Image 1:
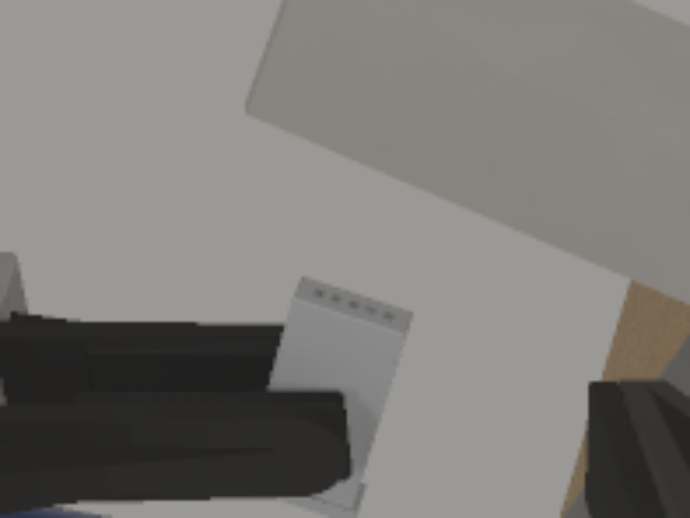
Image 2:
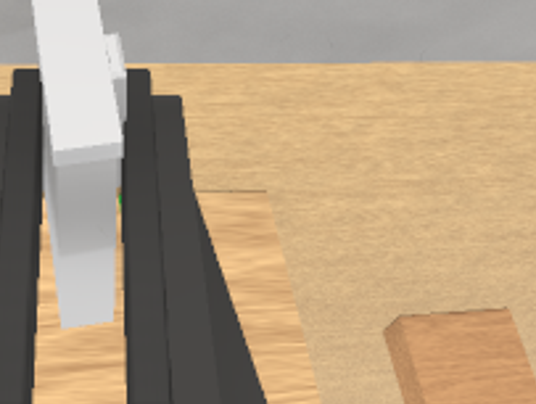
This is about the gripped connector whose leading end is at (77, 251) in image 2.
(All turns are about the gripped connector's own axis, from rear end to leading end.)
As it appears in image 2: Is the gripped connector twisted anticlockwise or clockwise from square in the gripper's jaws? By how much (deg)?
8° anticlockwise
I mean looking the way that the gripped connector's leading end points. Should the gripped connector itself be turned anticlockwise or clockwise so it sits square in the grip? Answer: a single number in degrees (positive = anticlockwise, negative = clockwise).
-8
